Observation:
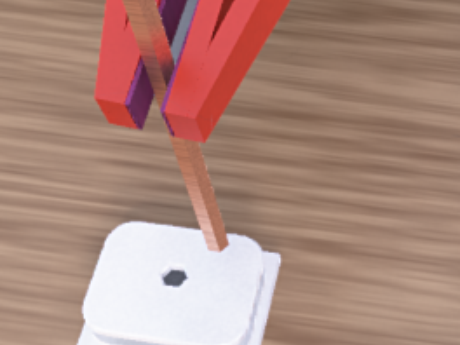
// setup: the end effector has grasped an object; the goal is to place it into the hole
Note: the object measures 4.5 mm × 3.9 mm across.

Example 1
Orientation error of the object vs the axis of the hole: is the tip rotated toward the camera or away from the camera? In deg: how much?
toward, 1.4°
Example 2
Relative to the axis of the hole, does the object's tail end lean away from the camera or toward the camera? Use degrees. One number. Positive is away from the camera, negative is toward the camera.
1.4
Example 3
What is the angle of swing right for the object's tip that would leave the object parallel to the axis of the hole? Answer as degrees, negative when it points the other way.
-2.9
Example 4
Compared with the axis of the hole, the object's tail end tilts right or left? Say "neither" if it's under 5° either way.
neither
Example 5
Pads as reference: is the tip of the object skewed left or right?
right
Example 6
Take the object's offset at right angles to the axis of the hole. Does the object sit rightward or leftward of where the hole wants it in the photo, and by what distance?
Rightward, 9.3 mm
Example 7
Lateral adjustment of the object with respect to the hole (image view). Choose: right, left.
Left
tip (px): (217, 243)
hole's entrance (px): (173, 274)
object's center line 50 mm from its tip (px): (149, 33)
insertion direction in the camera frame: [0.03, 0.50, 0.87]
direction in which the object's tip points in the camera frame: [0.08, 0.50, 0.86]
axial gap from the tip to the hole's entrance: 9.5 mm
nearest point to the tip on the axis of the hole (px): (165, 247)
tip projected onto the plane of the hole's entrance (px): (224, 271)
